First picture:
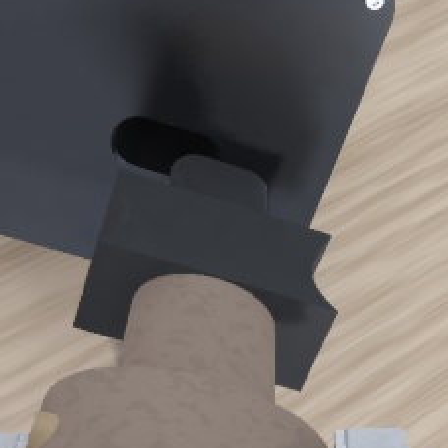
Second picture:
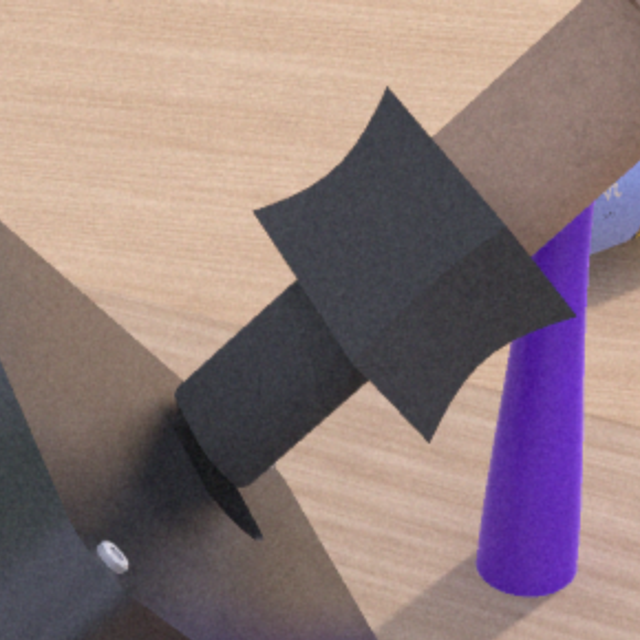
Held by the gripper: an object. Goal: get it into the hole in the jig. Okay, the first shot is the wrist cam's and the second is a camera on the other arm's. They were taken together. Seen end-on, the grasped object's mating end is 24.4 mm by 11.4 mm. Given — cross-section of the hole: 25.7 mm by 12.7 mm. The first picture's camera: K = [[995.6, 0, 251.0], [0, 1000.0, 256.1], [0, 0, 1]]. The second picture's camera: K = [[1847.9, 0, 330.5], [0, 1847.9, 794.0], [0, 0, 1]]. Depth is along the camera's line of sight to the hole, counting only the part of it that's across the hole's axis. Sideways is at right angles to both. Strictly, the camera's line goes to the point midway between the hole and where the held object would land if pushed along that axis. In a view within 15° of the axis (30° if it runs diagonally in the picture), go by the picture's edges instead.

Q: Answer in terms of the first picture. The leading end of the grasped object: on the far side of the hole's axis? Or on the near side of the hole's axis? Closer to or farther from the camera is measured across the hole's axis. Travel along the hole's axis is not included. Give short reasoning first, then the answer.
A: The first picture: leading end at (219, 182), hole at (167, 152)
The second picture: leading end at (208, 440), hole at (218, 481)
Let g be the gap along the axis, d the offset away from the first picture's camera, and s the offset to the right in the first picture
s ≈ 13.5 mm
In the first picture it looks 4.3 mm out along the axis: 0.44 g + 0.9 d - 0.06 s = 4.3
In the second picture it looks 3.2 mm out along the axis: 0.98 g + 0.14 d + 0.13 s = 3.2
Solving: g = 0.7 mm, d = 5.3 mm
So: far side

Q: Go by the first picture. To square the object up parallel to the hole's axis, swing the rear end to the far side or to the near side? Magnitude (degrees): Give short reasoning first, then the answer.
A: Leading end at (219, 182)
50 mm back along its center line: (205, 301)
If it were straight, that would be at (207, 297)
The difference has a component of 4.3 px to the far side
At about 4.21 px/mm, that's 4.3 / 4.21 = 1.0 mm
Its rear end leans asin(1.0 / 50) = 1° that way, so its leading end points to the near side
So: 1° to the near side

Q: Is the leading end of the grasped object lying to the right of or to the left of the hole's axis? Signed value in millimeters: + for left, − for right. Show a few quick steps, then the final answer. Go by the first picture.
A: Leading end at (219, 182), hole at (167, 152)
Gap along the axis ≈ 0.6 mm
Pushed straight in, it lands at (219, 181)
Its miss has a component of 56.2 px right
Scale that way ≈ 4.18 px/mm
Offset = 56.2 / 4.18 = 13.4 mm
So: -13.4
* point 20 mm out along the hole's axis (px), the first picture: (158, 190)
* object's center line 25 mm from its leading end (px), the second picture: (326, 334)
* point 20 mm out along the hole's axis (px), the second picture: (314, 393)
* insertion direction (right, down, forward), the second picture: [-0.74, 0.62, 0.26]
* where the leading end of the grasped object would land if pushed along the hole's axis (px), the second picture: (205, 442)
